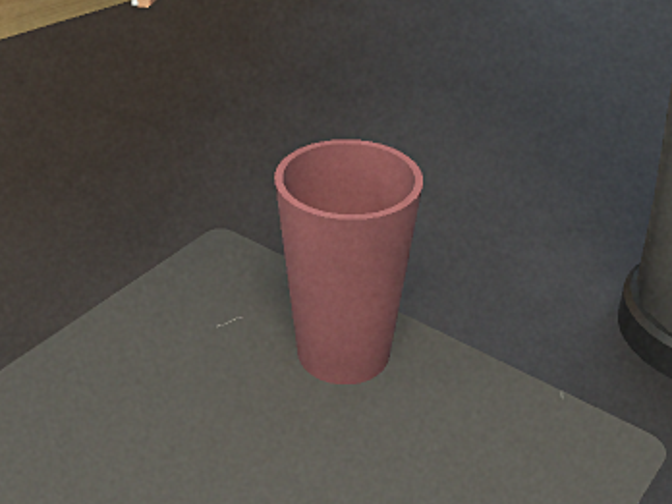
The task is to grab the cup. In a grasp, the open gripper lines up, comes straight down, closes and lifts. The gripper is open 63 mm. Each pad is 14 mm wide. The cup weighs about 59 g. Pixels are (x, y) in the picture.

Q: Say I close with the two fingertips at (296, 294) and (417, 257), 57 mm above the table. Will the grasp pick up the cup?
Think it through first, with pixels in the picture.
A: Way in: a finger hits the cup at (417, 167).
Answer: No
